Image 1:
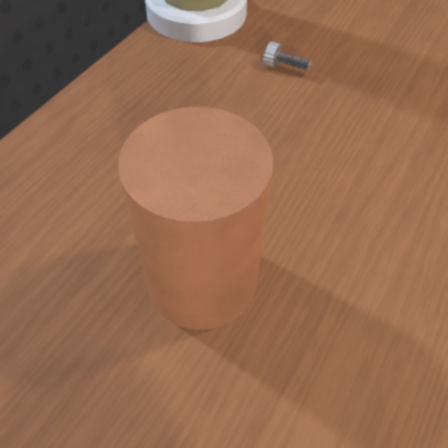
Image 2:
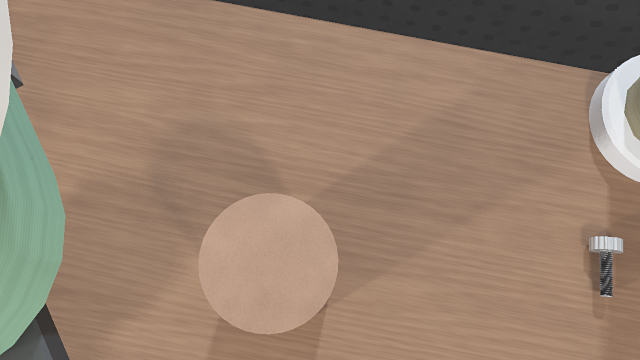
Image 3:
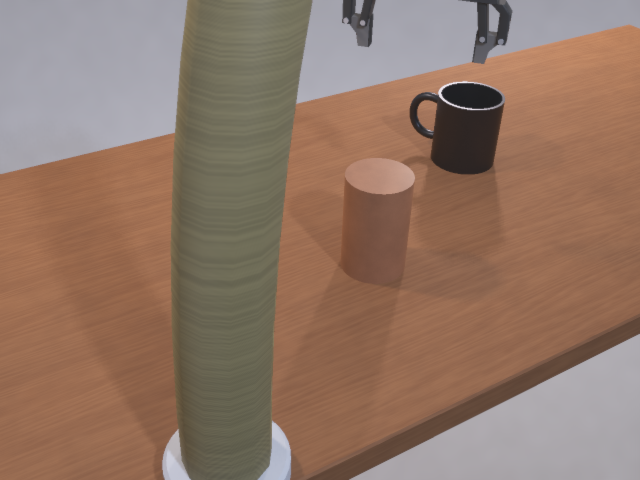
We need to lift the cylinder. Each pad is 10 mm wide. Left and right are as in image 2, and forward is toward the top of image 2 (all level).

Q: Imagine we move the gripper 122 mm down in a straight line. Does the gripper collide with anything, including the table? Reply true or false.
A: false
